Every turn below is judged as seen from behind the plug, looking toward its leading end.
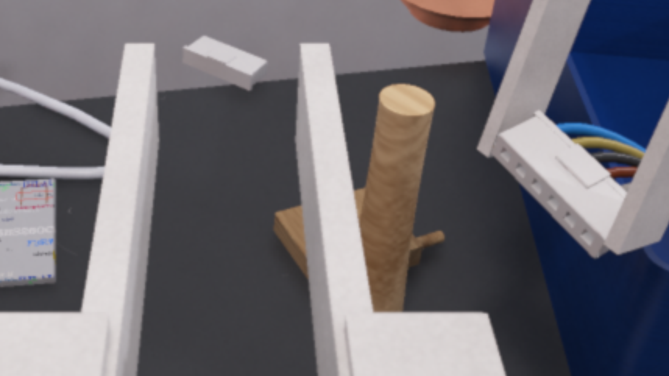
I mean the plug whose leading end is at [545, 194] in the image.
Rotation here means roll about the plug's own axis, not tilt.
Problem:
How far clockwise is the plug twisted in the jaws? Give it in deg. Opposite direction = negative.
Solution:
-13

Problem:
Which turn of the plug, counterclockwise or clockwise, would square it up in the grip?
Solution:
clockwise
